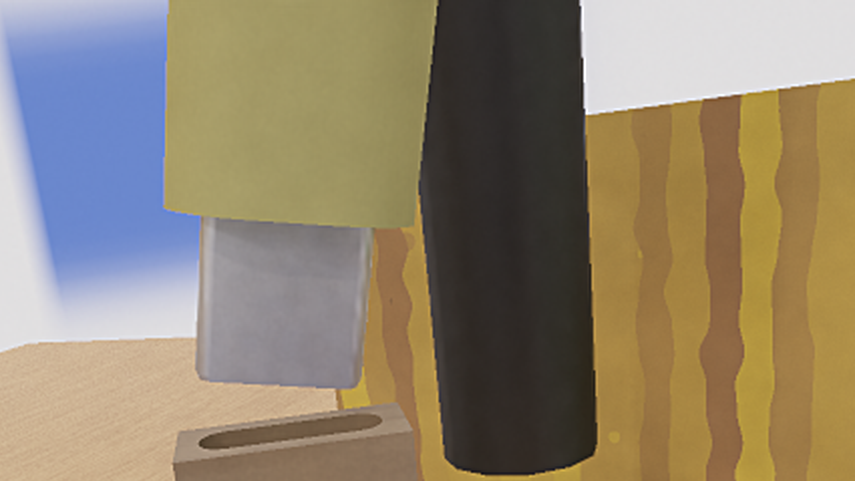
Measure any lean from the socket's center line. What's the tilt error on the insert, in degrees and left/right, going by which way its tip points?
11° left

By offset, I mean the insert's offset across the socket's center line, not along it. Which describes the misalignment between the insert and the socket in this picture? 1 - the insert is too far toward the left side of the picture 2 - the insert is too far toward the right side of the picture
1

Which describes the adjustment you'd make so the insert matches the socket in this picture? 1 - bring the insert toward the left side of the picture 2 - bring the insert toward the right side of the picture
2
